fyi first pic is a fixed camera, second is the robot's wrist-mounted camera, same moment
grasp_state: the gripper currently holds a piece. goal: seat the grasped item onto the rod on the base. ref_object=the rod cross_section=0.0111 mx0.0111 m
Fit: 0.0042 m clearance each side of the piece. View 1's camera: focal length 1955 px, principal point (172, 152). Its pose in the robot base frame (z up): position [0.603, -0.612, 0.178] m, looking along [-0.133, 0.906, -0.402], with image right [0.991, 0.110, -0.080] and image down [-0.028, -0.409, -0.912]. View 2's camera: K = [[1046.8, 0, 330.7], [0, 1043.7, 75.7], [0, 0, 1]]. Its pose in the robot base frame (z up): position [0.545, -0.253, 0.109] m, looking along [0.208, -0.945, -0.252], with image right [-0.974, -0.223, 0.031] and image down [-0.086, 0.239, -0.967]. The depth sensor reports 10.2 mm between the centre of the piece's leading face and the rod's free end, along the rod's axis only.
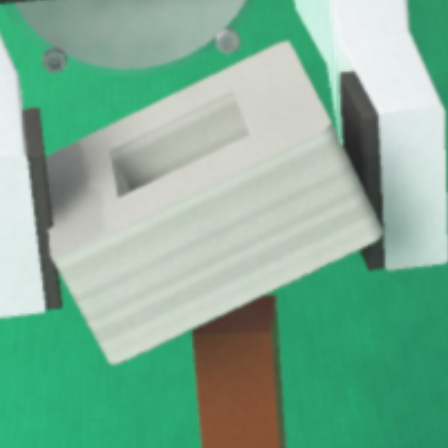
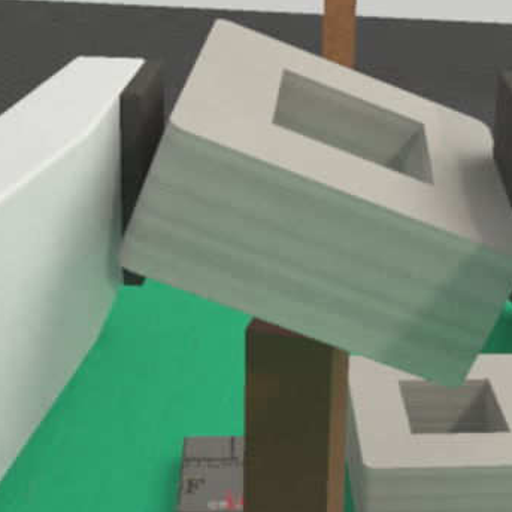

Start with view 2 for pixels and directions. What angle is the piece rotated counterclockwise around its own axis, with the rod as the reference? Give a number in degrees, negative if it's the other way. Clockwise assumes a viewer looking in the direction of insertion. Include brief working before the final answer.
Across its leading end, its midline runs from (148, 185) to (447, 298)
Matched to the rod, that would run from (158, 172) to (447, 315)
So it's rolled about 12° counterclockwise
Final answer: 12

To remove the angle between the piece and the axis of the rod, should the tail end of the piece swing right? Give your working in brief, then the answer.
Leading end at (300, 243)
10 mm back along its center line: (331, 174)
If it were straight, that would be at (302, 166)
The difference has a component of 28.9 px right
At about 8.28 px/mm, that's 28.9 / 8.28 = 3.5 mm
Its tail end leans asin(3.5 / 10) = 20° that way, so its leading end points left
Final answer: No

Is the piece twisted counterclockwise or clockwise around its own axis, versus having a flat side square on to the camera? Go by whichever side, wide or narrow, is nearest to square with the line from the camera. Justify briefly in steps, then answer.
Across its leading end, its midline runs from (148, 185) to (447, 298)
Square to the camera, that would run from (154, 176) to (448, 310)
So it's rolled about 8° counterclockwise
Final answer: Counterclockwise

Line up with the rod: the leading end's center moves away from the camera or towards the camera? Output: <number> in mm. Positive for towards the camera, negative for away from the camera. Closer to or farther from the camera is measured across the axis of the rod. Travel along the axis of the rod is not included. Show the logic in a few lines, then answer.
View 2: leading end at (300, 243), rod at (299, 314)
View 1: leading end at (229, 246), rod at (234, 313)
Let g be the gap along the axis, d the offset away from view 2's camera, and s the offset to the right in view 2
s ≈ -0.2 mm
In view 2 it looks 8.7 mm out along the axis: 0.89 g + 0.46 d = 8.7
In view 1 it looks 9.4 mm out along the axis: 0.88 g - 0.47 d - 0.06 s = 9.4
Solving: g = 10.2 mm, d = -0.8 mm
Final answer: -0.8

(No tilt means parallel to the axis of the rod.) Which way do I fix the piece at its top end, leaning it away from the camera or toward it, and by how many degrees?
Away from the camera, 5°

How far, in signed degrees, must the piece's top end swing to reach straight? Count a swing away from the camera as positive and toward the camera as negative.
+5°
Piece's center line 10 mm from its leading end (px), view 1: (199, 186)
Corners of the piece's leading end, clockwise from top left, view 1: (94, 253), (335, 138), (386, 237), (110, 369)
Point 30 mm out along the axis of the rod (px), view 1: (219, 118)
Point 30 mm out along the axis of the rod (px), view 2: (305, 87)
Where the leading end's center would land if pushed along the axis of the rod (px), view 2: (298, 318)
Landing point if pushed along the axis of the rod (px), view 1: (234, 310)

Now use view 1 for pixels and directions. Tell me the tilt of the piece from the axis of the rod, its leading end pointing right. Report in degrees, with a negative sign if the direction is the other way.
21

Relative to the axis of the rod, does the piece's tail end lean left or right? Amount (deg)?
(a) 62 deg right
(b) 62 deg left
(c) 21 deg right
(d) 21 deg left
d
